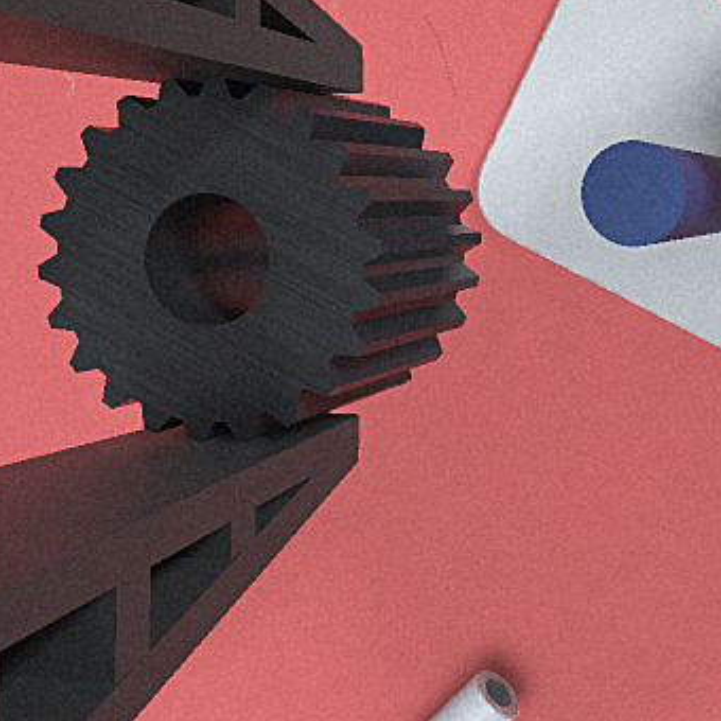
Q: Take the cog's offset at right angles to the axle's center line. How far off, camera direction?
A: 26.3 mm too far from the camera.

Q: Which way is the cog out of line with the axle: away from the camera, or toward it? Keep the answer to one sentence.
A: It is out of line away from the camera.

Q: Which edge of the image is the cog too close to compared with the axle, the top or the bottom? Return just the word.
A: bottom

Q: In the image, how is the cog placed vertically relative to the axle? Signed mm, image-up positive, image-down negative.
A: -3.3 mm
